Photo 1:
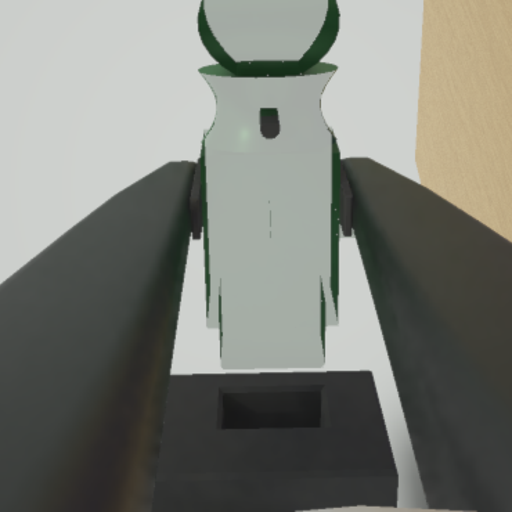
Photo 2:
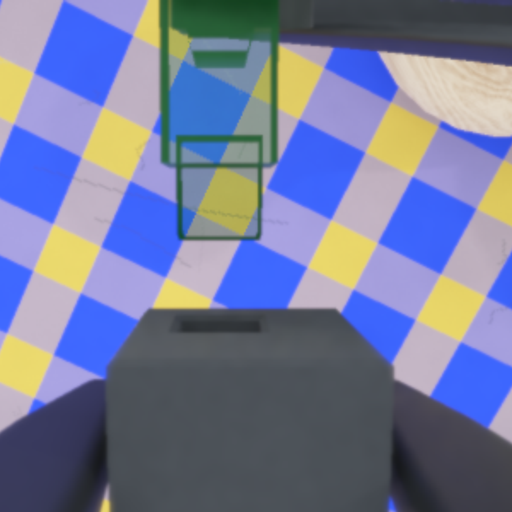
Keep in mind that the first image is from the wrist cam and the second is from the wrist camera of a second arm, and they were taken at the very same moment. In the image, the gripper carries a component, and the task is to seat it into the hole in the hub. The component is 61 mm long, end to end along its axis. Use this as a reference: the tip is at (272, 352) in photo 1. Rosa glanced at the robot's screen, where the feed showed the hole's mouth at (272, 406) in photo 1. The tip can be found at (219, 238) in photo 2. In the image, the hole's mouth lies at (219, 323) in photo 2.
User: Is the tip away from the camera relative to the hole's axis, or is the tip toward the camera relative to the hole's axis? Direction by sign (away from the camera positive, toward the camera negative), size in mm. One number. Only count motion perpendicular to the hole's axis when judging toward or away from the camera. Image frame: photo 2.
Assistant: 0
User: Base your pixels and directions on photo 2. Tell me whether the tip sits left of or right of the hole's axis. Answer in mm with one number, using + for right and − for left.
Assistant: 0
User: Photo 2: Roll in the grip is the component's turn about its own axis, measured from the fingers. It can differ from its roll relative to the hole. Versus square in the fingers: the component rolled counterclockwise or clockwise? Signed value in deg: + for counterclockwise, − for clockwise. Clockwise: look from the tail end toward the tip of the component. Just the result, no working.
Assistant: 0
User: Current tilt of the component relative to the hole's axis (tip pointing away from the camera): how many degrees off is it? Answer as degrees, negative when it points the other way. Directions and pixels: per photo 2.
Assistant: 0
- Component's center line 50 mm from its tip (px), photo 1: (267, 36)
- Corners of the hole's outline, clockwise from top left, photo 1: (223, 389), (320, 387), (326, 424), (221, 426)
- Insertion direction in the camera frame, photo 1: [0.02, 0.94, 0.35]
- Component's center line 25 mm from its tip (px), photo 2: (219, 12)
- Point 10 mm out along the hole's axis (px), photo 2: (219, 238)
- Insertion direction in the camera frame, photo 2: [0.00, 0.98, 0.21]
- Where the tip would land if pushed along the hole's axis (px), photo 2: (219, 323)
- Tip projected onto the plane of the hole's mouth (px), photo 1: (272, 406)
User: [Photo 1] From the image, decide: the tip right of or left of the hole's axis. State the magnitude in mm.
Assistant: 0 mm
